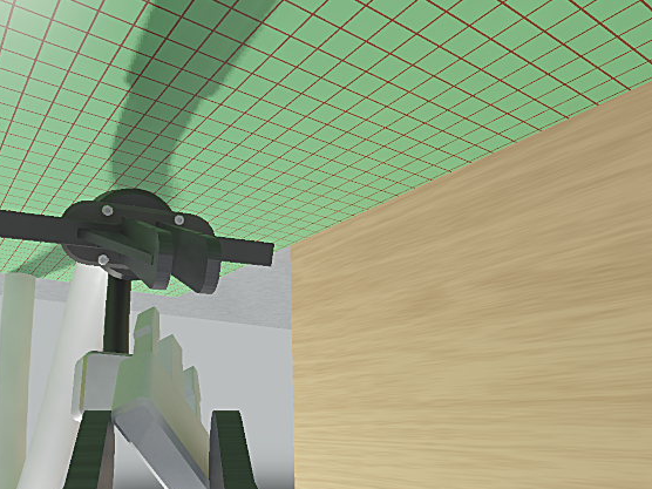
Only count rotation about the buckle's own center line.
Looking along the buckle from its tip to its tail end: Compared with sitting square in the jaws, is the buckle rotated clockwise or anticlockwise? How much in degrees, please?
clockwise, 31°
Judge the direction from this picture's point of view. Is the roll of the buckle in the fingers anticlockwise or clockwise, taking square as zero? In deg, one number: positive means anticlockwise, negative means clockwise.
31
